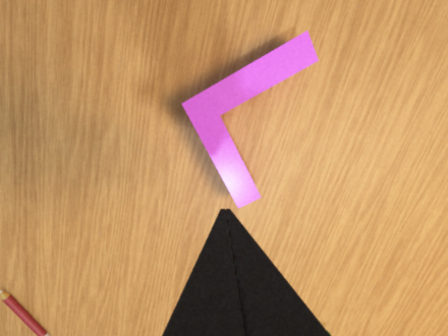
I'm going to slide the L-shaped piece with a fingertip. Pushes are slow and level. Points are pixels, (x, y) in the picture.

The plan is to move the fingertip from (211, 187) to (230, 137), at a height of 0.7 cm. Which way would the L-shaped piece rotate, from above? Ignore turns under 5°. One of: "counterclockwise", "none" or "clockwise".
counterclockwise
